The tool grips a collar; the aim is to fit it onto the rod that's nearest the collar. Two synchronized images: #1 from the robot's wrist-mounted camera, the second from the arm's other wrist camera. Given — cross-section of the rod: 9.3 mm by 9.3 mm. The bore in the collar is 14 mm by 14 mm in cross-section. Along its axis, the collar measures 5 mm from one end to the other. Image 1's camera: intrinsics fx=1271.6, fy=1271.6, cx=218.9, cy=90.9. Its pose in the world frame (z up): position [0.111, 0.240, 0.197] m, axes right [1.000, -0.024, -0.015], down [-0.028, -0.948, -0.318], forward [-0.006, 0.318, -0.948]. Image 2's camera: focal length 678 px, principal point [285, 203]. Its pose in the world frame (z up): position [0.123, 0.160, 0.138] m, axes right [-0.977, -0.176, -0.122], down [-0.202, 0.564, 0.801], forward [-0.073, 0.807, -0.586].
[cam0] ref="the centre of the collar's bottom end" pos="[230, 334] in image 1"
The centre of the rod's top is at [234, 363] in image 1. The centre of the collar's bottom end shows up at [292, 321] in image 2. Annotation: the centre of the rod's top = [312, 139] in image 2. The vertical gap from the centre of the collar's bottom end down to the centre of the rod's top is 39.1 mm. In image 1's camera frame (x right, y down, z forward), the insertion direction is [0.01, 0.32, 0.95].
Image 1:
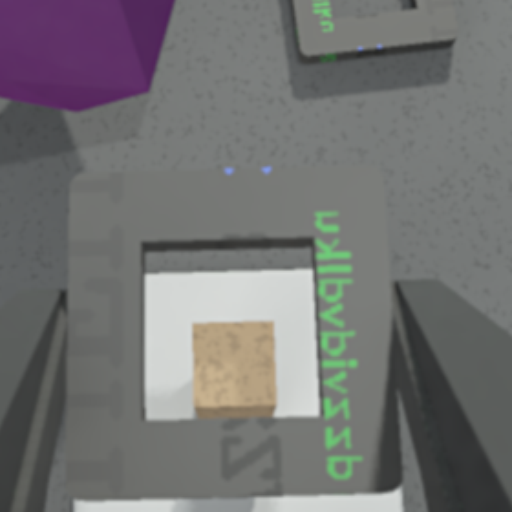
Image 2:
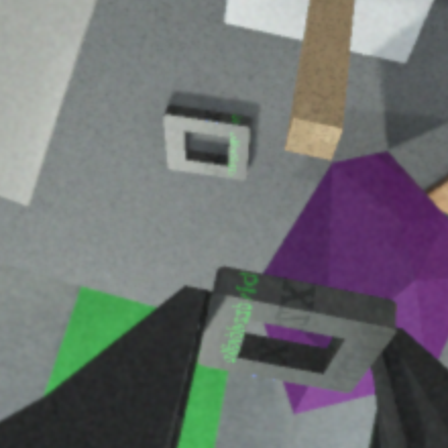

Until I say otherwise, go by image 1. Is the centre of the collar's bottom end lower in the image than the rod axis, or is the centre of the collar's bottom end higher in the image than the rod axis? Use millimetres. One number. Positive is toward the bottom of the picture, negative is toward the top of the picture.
2

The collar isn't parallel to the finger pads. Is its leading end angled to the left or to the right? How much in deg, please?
0.0 deg
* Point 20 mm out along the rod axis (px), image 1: [233, 339]
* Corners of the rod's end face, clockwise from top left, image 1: [191, 322], [274, 320], [277, 404], [193, 407]
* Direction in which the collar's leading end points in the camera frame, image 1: [0.01, 0.32, 0.95]
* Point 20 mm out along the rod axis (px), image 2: [301, 226]
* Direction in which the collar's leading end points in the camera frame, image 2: [0.12, -0.80, 0.59]
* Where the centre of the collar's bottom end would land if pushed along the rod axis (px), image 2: [316, 132]
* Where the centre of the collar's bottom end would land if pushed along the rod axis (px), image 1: [232, 382]
